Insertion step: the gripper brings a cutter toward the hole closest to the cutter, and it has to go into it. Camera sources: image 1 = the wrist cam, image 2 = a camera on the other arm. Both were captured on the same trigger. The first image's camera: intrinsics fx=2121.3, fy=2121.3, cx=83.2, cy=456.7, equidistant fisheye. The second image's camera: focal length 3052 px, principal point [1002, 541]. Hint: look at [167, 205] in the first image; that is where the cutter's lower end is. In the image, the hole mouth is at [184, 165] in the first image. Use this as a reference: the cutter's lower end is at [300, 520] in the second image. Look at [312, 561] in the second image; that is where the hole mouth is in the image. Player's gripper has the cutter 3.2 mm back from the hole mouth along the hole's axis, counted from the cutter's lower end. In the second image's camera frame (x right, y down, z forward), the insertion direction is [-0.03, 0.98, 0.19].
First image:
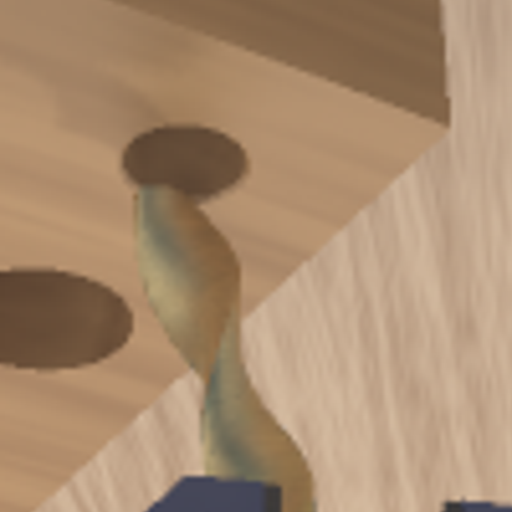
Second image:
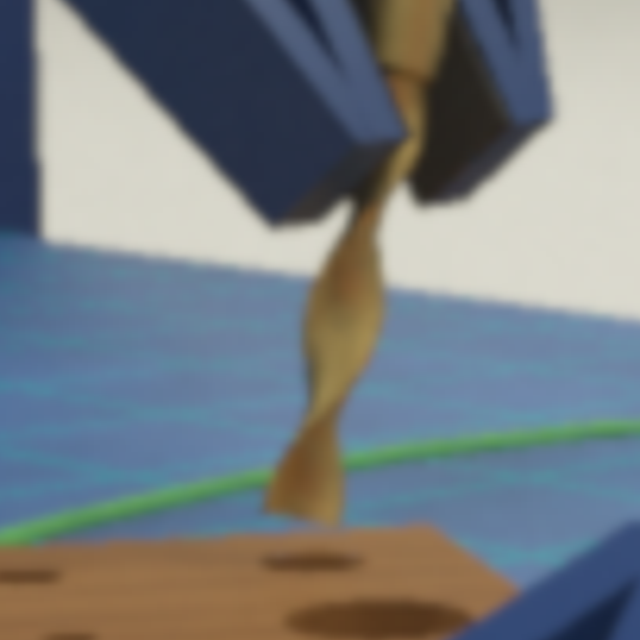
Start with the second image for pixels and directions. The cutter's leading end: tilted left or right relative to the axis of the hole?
Left
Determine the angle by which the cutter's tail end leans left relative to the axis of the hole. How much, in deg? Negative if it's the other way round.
-12
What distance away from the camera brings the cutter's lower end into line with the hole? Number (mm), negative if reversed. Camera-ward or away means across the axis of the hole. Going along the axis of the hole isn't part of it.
0.5
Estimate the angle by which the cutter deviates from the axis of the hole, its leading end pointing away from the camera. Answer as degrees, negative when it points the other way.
-11
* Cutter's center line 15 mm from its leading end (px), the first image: [235, 409]
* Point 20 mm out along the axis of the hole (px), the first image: [179, 445]
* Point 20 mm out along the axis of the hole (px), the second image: [309, 297]
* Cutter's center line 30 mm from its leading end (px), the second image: [383, 132]
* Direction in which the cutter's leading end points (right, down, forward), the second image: [-0.20, 0.98, -0.03]
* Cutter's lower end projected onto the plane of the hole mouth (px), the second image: [300, 562]
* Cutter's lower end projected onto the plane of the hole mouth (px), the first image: [168, 163]
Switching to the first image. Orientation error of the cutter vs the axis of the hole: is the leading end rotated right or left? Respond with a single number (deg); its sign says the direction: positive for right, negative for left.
-16
